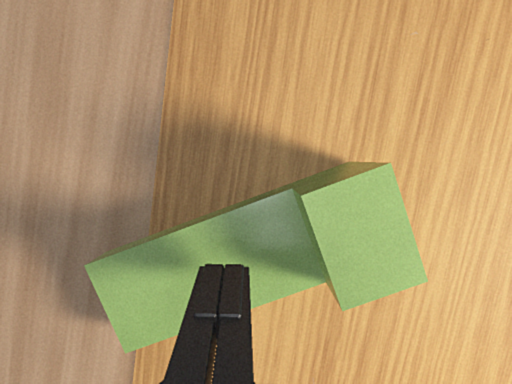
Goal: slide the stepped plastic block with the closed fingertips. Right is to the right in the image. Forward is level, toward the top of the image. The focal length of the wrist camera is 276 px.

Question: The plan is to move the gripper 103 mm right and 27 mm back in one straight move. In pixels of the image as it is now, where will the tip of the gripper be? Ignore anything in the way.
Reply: (507, 347)

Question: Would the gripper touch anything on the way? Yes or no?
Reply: Yes
